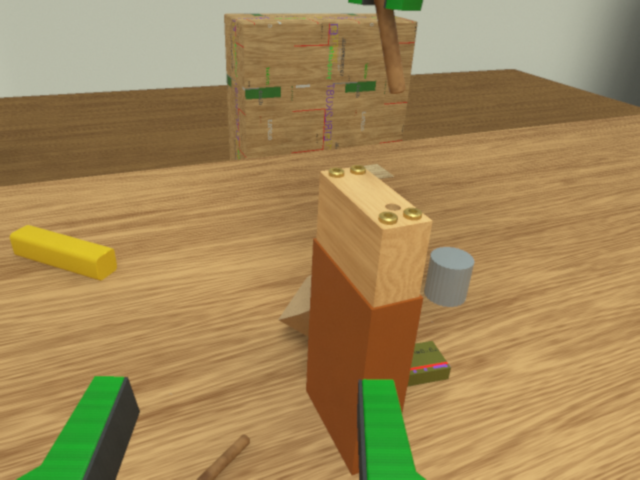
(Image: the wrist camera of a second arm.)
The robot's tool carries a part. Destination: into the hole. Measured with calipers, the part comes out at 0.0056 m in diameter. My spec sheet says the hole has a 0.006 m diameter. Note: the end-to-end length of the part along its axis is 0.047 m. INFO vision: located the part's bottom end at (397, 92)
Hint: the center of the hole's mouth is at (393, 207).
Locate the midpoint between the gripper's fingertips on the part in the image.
(383, 6)
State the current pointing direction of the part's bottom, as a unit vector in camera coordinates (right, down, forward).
[0.22, 0.86, 0.45]
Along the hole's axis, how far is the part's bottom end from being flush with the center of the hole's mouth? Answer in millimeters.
42.1 mm
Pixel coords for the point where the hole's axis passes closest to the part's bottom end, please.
(407, 94)
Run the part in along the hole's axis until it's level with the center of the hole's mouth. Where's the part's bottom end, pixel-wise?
(384, 204)
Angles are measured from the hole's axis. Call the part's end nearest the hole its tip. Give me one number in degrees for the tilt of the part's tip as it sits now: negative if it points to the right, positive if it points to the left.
-15.8°
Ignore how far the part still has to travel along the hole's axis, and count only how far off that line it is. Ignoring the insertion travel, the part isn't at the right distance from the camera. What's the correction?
Bring it closer to the camera.
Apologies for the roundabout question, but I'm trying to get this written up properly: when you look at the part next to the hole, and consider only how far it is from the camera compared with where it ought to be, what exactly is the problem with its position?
It's too far from the camera
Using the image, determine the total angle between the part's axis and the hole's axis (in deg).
15.8 deg
